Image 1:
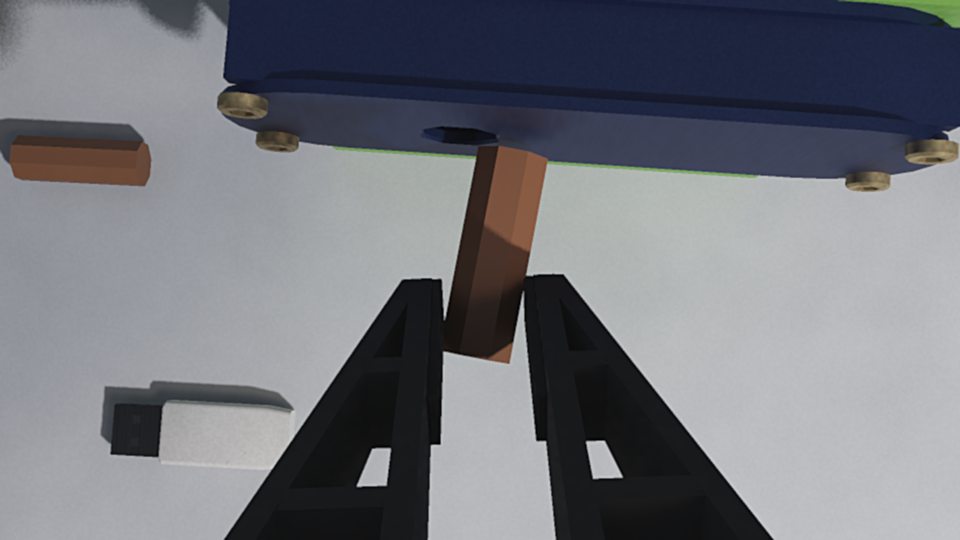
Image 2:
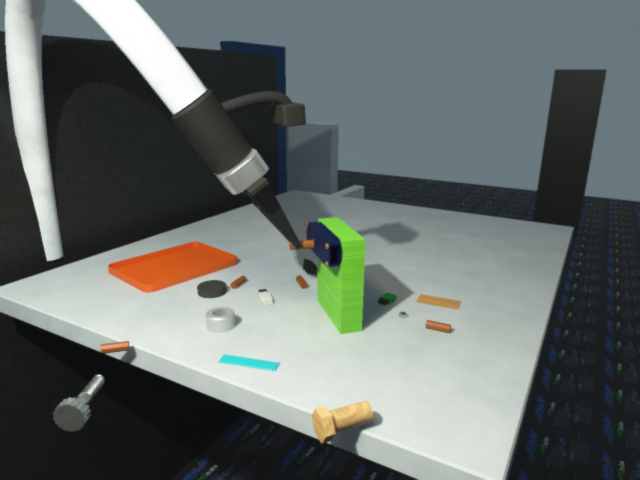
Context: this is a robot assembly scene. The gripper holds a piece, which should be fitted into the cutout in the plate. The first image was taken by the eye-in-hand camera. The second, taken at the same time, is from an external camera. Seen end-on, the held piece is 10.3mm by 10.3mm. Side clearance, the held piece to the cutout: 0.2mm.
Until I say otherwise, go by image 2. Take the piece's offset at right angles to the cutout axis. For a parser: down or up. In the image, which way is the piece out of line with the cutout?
down
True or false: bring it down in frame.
False
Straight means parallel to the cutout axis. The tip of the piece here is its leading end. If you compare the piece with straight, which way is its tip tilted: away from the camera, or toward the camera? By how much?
Toward the camera, 6.9 degrees
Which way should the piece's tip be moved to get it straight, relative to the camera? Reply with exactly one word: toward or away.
away
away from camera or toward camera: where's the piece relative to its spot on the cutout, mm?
toward camera, 7 mm
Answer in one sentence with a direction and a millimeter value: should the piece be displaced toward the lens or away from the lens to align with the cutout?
It should be displaced 7 mm away from the lens.
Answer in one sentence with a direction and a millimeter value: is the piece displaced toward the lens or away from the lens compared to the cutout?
It is displaced 7 mm toward the lens.
